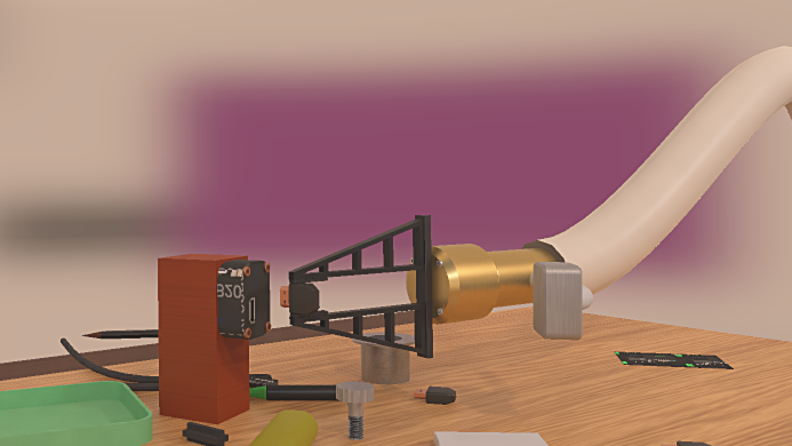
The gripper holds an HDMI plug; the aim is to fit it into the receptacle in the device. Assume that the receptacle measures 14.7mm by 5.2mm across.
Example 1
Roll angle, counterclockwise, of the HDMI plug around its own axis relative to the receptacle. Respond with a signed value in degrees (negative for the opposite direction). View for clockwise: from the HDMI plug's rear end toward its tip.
0.0

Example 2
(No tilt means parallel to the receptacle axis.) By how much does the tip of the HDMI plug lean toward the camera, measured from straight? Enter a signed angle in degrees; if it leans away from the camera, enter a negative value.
-8.2°

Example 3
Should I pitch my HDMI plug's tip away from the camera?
No.

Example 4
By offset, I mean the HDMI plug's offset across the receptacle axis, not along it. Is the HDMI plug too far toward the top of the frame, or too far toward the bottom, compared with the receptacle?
Too far toward the top

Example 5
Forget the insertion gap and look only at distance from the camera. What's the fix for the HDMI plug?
Move it toward the camera.

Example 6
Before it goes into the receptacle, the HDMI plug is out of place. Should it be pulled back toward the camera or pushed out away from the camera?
Pulled back
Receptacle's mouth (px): (251, 310)
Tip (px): (281, 296)
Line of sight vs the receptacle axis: 58.9 deg
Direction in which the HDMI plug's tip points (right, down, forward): [-0.78, 0.02, 0.63]
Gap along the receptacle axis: 20.7 mm
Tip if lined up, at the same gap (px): (278, 312)
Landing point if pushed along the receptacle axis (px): (255, 294)
